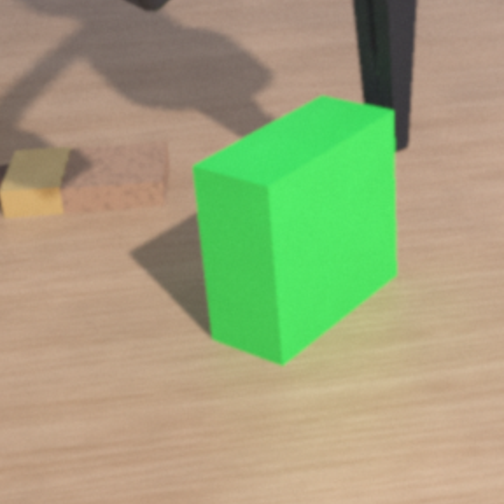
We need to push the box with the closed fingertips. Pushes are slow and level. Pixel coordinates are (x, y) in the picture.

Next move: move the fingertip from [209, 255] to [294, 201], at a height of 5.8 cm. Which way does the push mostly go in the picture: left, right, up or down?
right

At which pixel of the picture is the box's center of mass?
[303, 225]

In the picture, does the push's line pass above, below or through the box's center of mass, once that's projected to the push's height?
Below it

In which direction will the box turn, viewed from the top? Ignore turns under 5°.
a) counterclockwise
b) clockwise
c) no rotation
a
